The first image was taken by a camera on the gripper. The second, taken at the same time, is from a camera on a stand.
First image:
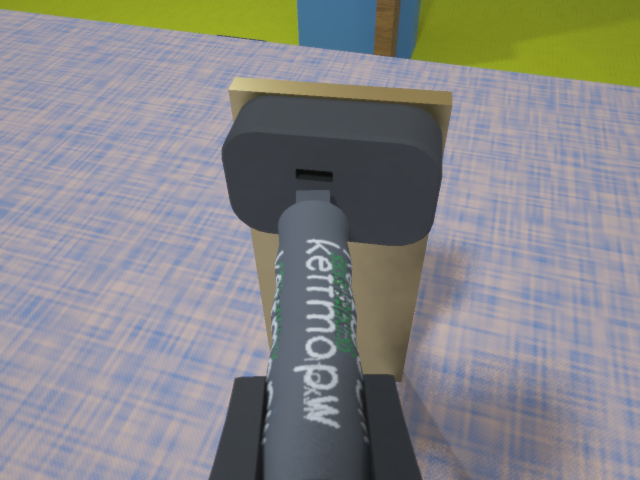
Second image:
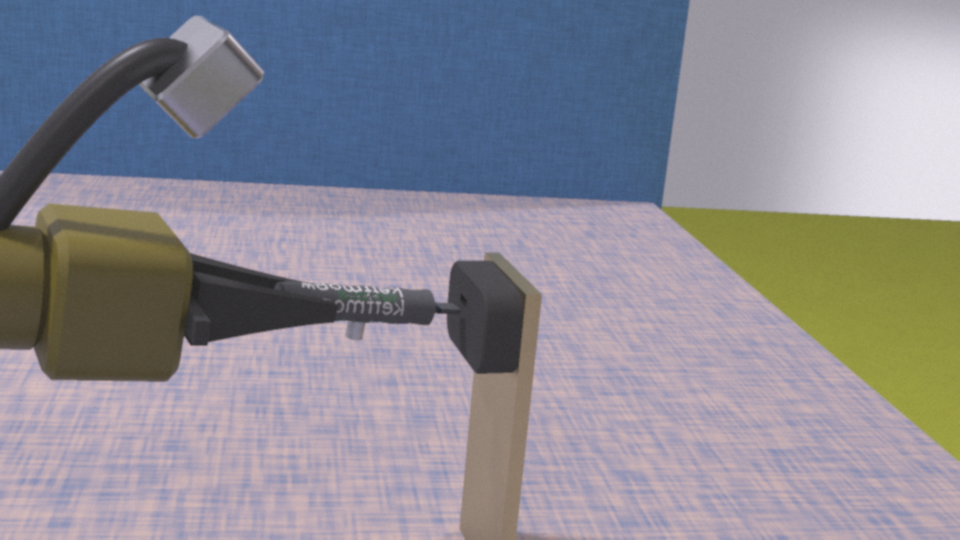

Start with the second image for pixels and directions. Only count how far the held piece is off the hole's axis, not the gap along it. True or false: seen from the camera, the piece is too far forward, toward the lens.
False

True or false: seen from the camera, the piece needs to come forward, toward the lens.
True

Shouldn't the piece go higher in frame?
Yes

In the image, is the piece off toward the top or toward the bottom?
Bottom

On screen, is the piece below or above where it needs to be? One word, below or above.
below

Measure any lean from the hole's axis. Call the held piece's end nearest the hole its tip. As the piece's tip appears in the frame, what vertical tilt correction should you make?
Tip tilted up

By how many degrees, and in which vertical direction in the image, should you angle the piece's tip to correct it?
3° up

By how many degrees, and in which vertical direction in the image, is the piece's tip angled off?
3° down

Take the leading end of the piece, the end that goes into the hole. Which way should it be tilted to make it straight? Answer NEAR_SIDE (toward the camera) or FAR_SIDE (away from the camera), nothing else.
NEAR_SIDE
